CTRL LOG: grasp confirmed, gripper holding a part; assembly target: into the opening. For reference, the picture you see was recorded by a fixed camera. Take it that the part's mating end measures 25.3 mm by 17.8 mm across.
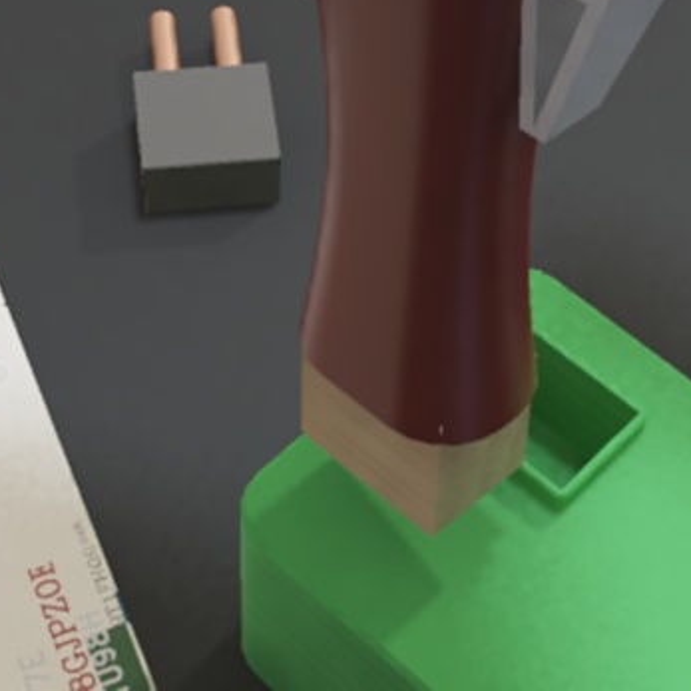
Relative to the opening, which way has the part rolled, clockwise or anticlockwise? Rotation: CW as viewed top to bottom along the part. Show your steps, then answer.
Across its bottom, its midline runs from [350, 404] to [475, 502]
Matched to the opening, that would run from [348, 406] to [477, 500]
So it's rolled about 3° clockwise
So: clockwise
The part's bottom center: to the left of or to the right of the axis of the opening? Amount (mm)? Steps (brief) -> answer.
Bottom at [411, 452], opening at [533, 397]
Gap along the axis ≈ 7.3 mm
Pushed straight in, it lands at [408, 479]
Its miss has a component of 109.7 px to the left
Scale that way ≈ 6.99 px/mm
Offset = 109.7 / 6.99 = 15.7 mm
So: 15.7 mm left
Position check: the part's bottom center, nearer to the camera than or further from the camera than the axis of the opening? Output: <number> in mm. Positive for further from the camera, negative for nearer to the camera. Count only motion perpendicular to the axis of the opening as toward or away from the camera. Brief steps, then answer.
Bottom at [411, 452], opening at [533, 397]
Gap along the axis ≈ 7.3 mm
Pushed straight in, it lands at [408, 479]
Its miss has a component of 102.0 px nearer to the camera
Scale that way ≈ 5.94 px/mm
Offset = 102.0 / 5.94 = 17.2 mm
So: -17.2
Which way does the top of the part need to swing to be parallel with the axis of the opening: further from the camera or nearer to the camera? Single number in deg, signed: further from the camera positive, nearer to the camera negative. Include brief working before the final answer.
Bottom at [411, 452]
50 mm back along its center line: [427, 186]
If it were straight, that would be at [438, 230]
The difference has a component of 44.7 px further from the camera
At about 6.58 px/mm, that's 44.7 / 6.58 = 6.8 mm
Its top leans asin(6.8 / 50) = 8° that way, so its bottom points nearer to the camera
So: -8
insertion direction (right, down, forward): [-0.05, 0.62, 0.78]
